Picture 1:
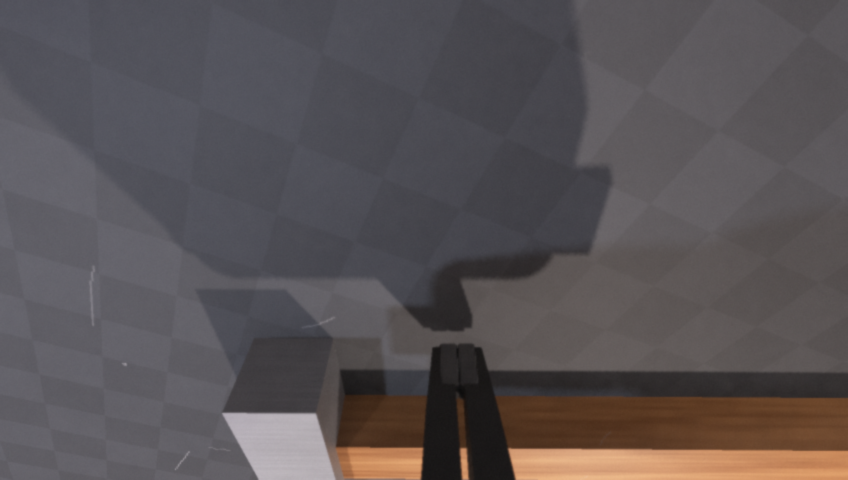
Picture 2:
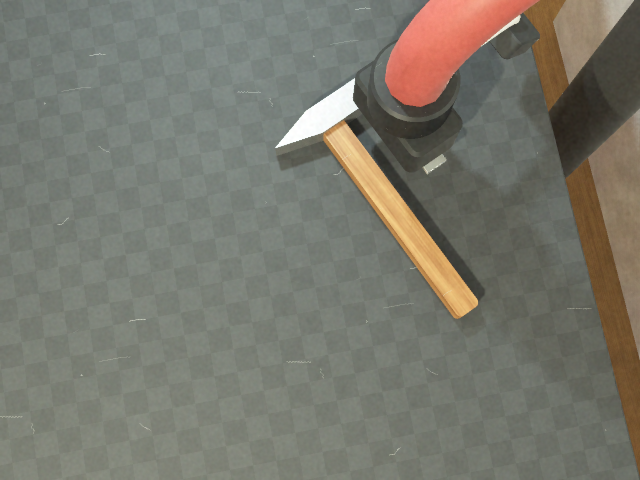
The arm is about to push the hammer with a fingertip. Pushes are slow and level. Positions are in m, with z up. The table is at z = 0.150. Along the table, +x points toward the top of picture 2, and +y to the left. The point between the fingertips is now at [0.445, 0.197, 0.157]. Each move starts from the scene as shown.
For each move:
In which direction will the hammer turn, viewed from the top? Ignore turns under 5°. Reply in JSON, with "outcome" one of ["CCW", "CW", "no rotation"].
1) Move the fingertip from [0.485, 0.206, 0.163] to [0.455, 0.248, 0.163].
{"outcome": "no rotation"}
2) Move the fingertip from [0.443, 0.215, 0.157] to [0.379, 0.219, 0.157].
{"outcome": "CW"}
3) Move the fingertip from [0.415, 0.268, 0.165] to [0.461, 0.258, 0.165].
{"outcome": "no rotation"}
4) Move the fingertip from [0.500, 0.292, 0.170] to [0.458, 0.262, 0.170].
{"outcome": "no rotation"}
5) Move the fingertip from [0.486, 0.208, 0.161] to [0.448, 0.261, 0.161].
{"outcome": "no rotation"}
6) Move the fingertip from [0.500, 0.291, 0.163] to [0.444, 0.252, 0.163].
{"outcome": "no rotation"}
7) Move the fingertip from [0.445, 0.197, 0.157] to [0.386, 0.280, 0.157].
{"outcome": "CW"}
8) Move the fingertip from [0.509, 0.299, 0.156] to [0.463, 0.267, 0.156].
{"outcome": "no rotation"}
